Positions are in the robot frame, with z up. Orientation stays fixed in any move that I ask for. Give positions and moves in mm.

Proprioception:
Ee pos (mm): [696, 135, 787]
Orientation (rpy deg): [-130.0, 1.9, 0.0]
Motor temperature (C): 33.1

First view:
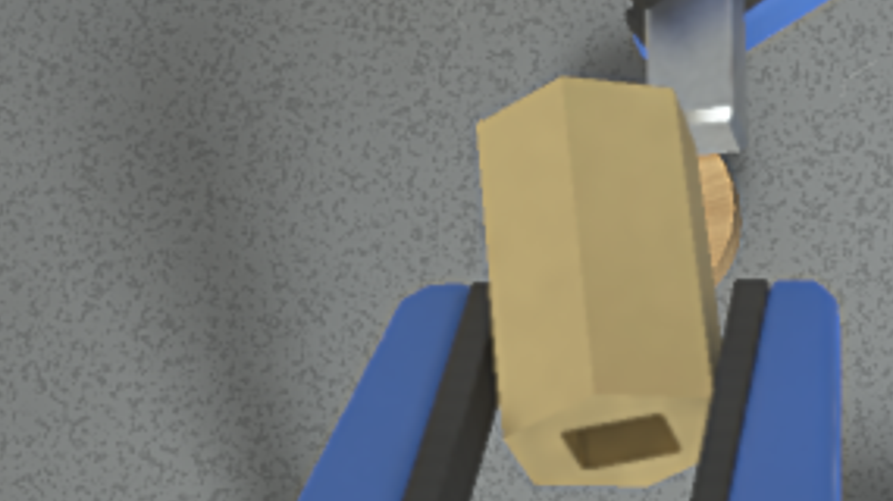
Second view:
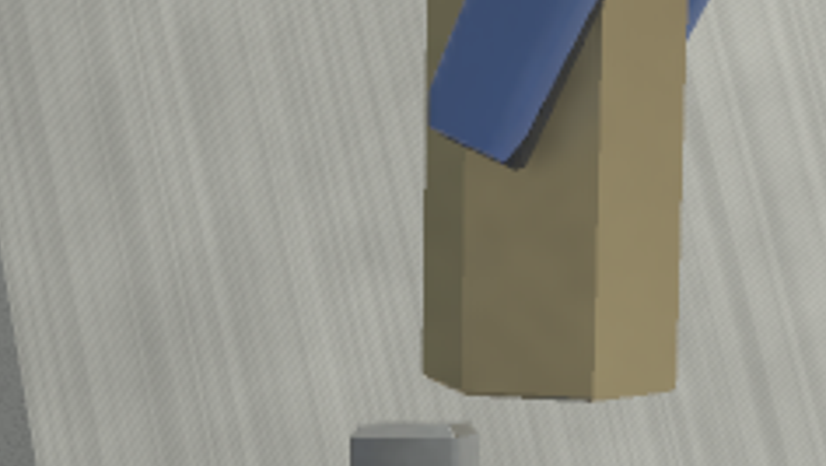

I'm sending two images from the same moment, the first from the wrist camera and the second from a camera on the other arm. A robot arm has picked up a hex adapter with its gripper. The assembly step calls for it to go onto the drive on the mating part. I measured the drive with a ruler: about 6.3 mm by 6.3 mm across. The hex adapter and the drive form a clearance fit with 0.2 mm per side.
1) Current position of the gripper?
[696, 135, 787]
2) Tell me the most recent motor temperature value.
33.1 C
